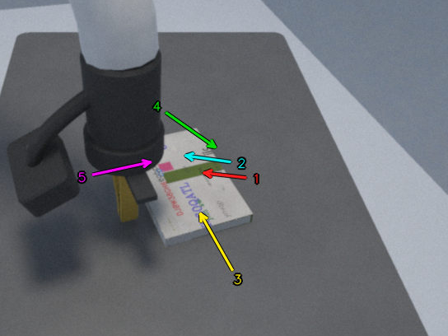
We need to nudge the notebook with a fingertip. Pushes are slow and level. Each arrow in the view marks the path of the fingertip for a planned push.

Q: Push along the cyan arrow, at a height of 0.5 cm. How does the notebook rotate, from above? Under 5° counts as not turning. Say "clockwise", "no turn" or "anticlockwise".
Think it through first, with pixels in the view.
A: The push goes from (230, 161) to (186, 155).
In the view, it goes mostly left.
The center of mass is at (182, 181).
The push's line passes above the center of mass.
Pushing left, above the center of mass, turns it counterclockwise.
Answer: anticlockwise
